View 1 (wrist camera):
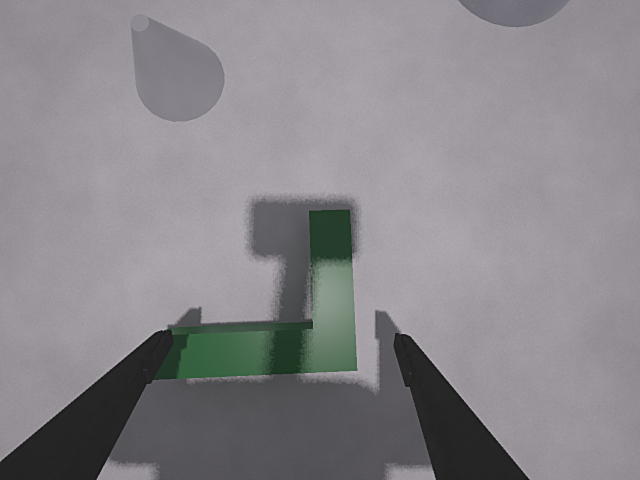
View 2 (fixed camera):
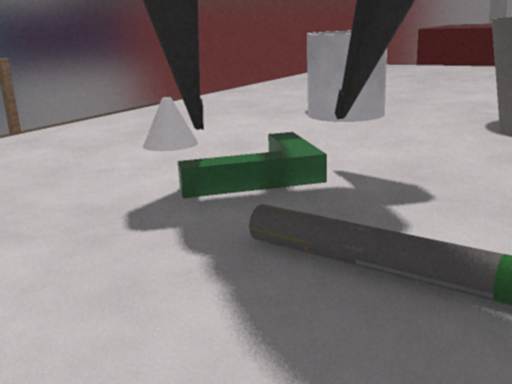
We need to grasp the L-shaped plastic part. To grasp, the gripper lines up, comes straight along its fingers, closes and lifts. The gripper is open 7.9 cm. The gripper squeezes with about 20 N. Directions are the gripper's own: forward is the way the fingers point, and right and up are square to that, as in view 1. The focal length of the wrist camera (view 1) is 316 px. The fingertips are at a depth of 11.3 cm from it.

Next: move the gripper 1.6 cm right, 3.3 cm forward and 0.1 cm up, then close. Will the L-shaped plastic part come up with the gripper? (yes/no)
yes

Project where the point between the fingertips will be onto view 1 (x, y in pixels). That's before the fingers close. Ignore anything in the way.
(325, 285)

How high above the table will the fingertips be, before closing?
0.7 cm

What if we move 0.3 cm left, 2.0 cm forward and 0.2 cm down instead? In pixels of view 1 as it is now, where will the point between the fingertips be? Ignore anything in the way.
(282, 307)

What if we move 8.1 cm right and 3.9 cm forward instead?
(463, 282)

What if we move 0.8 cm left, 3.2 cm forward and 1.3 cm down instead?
(274, 310)

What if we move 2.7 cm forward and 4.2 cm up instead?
(288, 201)

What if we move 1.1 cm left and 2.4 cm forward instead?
(263, 297)

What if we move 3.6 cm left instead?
(182, 335)
